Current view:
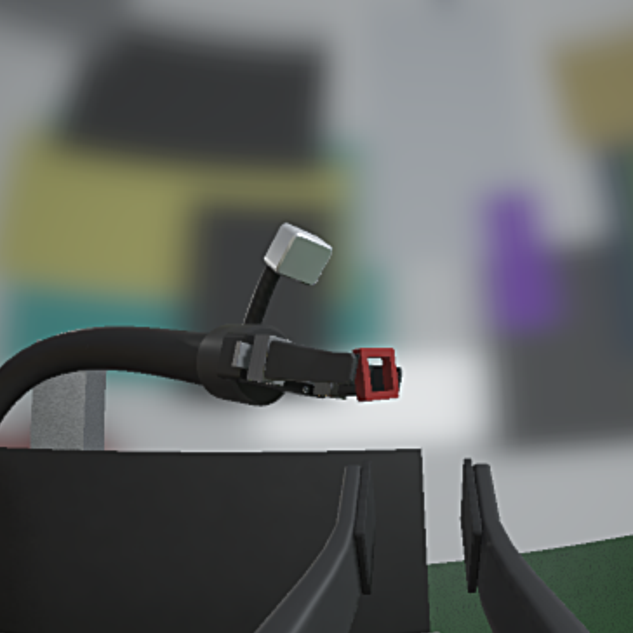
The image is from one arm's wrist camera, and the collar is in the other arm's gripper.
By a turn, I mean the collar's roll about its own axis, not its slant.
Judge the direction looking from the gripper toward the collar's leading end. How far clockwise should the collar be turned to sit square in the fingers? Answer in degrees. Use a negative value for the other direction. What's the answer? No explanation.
-12
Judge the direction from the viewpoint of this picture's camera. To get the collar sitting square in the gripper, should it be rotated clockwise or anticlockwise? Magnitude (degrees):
Clockwise, 12 deg
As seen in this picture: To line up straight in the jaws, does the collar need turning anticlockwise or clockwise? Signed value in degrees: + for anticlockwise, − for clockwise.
-12
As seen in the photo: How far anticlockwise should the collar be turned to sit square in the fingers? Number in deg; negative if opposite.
-12
